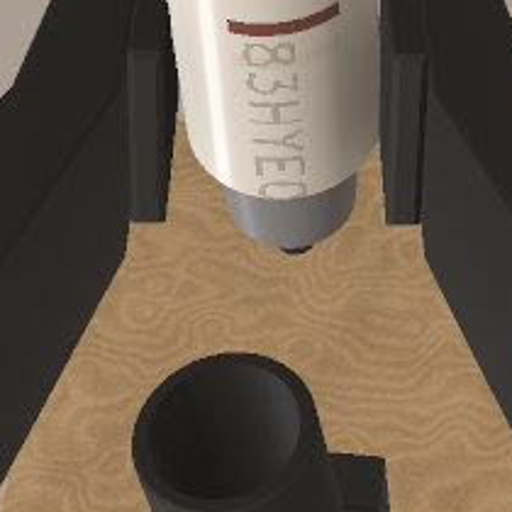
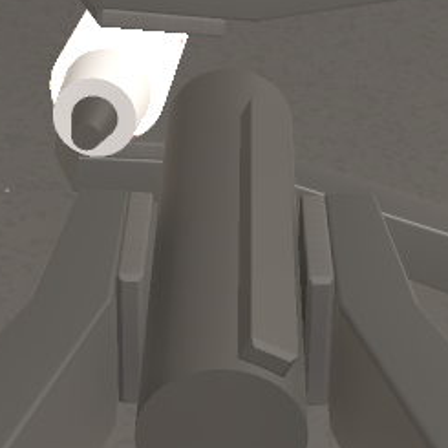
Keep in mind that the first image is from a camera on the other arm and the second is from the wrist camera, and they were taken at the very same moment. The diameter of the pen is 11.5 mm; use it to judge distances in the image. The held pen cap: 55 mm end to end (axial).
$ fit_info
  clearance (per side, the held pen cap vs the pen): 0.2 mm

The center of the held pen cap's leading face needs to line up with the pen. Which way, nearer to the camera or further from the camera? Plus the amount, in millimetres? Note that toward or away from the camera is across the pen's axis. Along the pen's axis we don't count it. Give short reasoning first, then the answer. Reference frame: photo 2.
Photo 2: leading end at [229, 123], pen at [85, 137]
Photo 1: leading end at [223, 429], pen at [295, 237]
Let g be the gap along the axis, d the offset away from photo 2's camera, and s the offset to the right in photo 2
s ≈ 15.4 mm
In photo 2 it looks -8.4 mm out along the axis: 0.42 g + 0.9 d - 0.1 s = -8.4
In photo 1 it looks 14.0 mm out along the axis: 0.55 g - 0.06 d + 0.83 s = 14.0
Solving: g = 1.3 mm, d = -8.2 mm
Answer: further, 8.2 mm
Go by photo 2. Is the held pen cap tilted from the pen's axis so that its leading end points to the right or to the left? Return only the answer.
left
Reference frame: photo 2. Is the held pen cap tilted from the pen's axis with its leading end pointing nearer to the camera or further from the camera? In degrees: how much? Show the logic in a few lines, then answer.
Leading end at [229, 123]
50 mm back along its center line: [222, 400]
If it were straight, that would be at [181, 340]
The difference has a component of 46.9 px further from the camera
At about 10.04 px/mm, that's 46.9 / 10.04 = 4.7 mm
Its rear end leans asin(4.7 / 50) = 5° that way, so its leading end points nearer to the camera
Answer: nearer, 5°
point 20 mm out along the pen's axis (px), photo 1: [307, 361]
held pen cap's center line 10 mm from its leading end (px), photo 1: [246, 499]
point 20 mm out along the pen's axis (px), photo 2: [52, 208]
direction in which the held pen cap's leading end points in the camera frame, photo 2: [-0.02, -0.51, 0.86]
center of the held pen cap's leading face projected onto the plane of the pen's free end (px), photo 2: [230, 120]
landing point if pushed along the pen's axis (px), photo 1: [222, 423]
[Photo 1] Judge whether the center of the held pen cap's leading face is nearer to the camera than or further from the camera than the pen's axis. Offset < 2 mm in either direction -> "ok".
nearer
